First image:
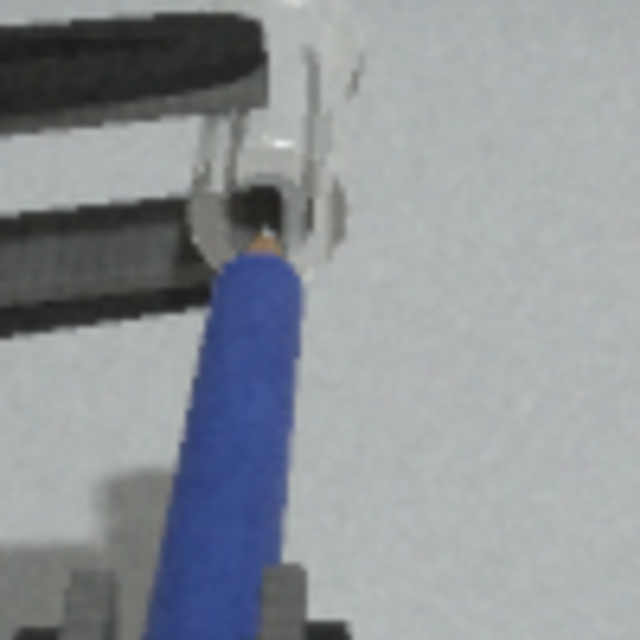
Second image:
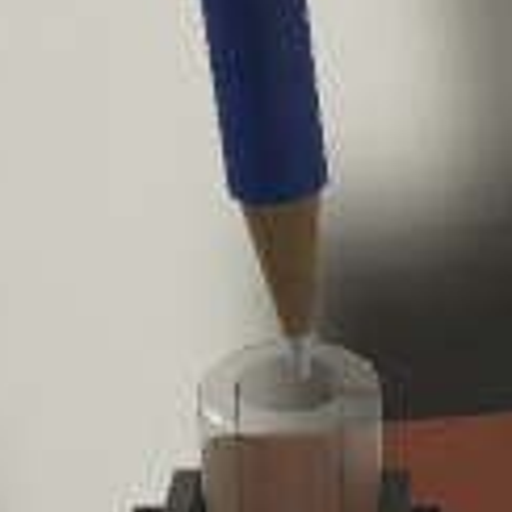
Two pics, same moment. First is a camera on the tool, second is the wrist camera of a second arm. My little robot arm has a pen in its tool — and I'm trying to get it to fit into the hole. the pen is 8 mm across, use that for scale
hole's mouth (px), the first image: [266, 216]
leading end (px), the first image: [266, 232]
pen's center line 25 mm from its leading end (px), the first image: [253, 327]
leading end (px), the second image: [304, 377]
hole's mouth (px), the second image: [288, 383]
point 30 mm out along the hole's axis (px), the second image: [278, 40]
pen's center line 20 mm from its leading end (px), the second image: [274, 154]
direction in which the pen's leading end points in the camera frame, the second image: [0.10, 0.95, 0.28]
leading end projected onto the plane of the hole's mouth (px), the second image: [304, 384]
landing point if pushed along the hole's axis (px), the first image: [267, 229]
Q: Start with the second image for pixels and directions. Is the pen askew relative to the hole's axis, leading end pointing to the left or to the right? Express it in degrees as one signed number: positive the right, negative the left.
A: 5
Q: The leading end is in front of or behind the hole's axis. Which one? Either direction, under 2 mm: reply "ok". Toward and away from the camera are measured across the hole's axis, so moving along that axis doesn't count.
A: ok
